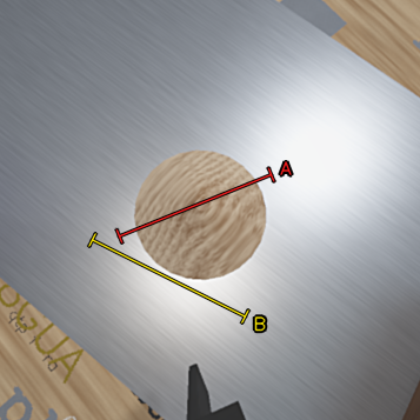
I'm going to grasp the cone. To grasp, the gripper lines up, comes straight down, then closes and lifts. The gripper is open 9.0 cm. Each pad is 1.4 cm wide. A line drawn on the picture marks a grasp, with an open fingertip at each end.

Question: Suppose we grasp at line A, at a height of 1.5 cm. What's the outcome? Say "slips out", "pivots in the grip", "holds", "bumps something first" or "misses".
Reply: slips out
